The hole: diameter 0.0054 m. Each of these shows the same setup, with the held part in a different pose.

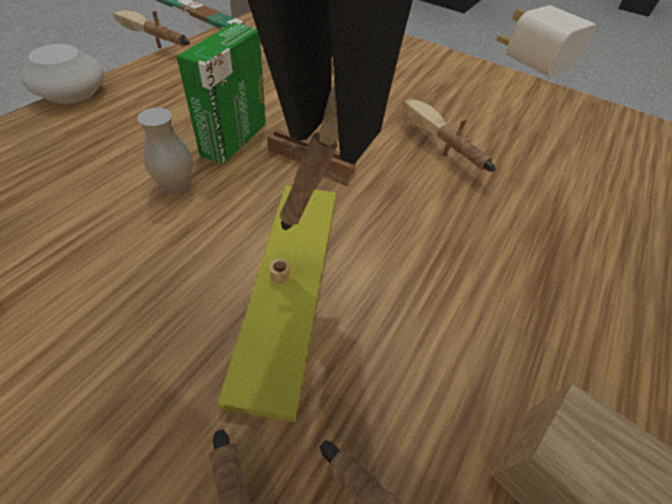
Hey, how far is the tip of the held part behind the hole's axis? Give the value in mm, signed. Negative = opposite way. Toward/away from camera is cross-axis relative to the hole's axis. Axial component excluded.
7.5
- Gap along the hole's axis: 15.1 mm

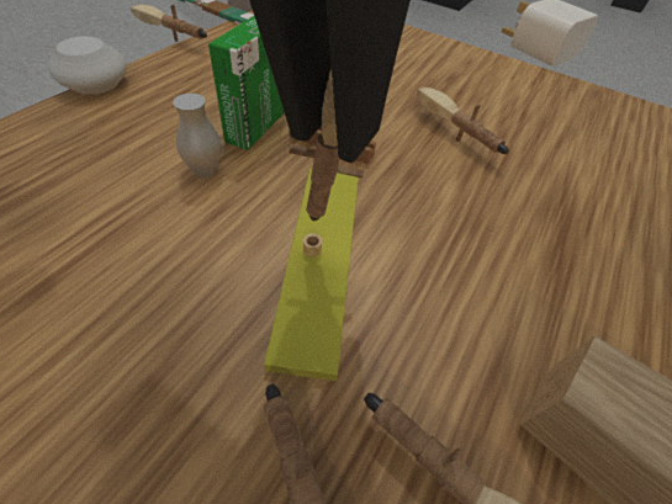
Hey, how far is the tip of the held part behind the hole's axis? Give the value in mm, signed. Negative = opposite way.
1.6
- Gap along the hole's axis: 12.1 mm

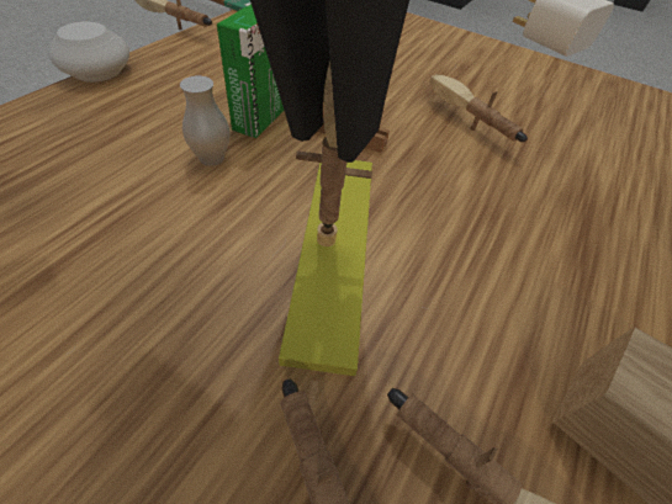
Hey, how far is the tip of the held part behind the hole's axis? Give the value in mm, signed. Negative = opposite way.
0.0
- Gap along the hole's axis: 2.0 mm

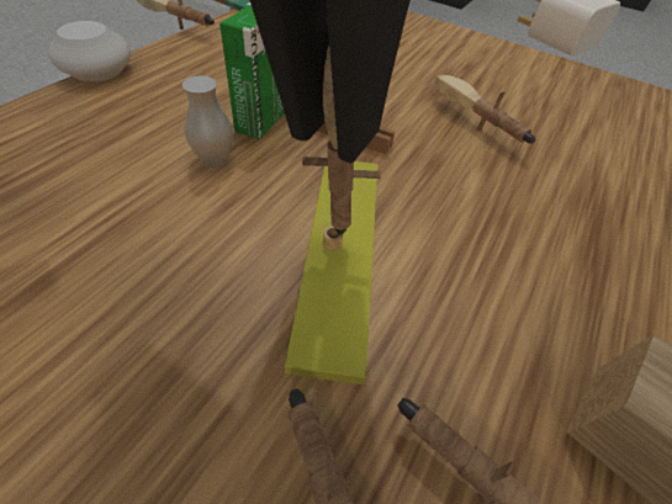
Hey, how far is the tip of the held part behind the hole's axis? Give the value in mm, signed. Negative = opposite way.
0.7
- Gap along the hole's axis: 0.3 mm

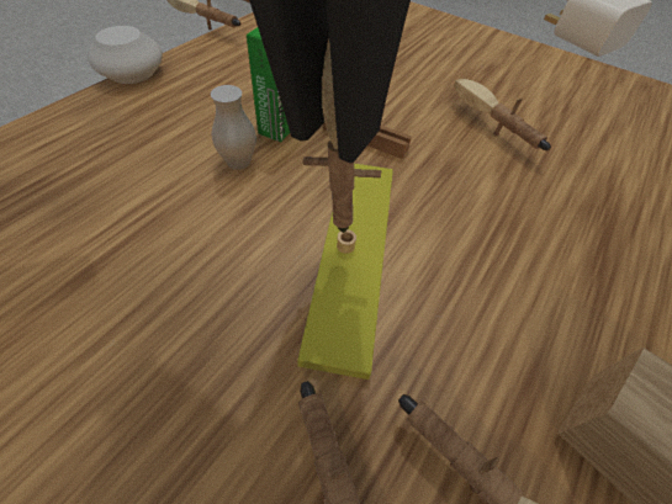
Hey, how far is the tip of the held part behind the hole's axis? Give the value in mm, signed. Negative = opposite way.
-4.2
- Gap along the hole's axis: 9.2 mm

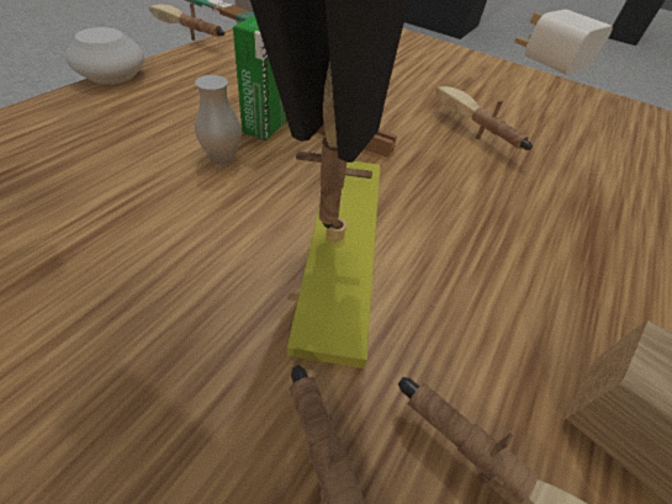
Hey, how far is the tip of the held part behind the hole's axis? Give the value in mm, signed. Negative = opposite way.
-2.5
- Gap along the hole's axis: 0.7 mm

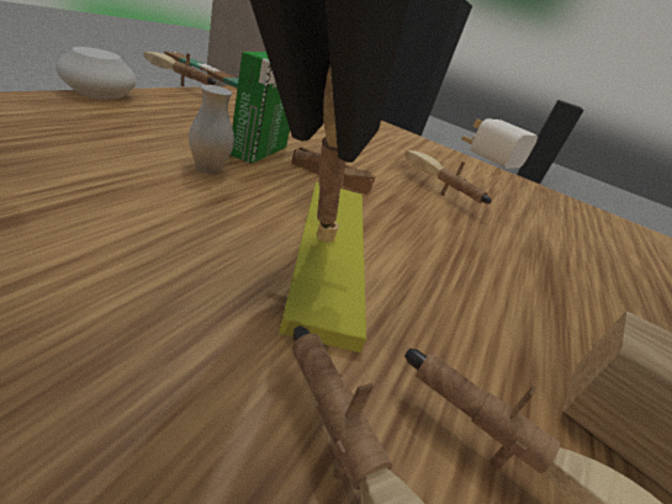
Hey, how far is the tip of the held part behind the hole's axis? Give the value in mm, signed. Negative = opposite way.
-3.7
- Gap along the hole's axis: 0.6 mm

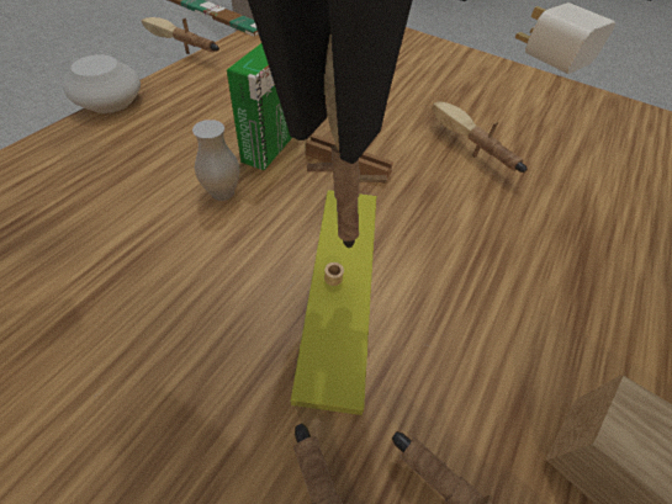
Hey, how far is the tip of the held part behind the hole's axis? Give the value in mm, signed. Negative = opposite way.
-2.3
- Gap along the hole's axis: 20.9 mm
